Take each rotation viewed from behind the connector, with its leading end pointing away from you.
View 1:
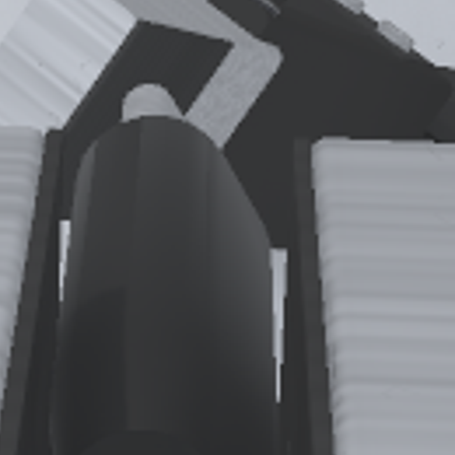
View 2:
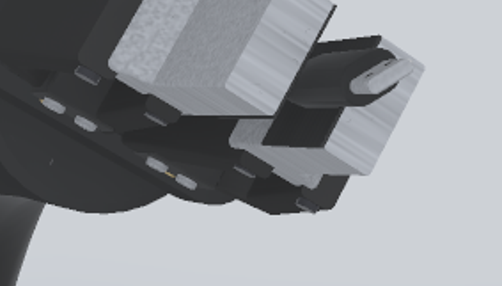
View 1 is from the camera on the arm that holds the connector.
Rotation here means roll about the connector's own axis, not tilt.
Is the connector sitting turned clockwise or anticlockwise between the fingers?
anticlockwise
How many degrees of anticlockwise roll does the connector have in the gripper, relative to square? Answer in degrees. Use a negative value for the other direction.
30
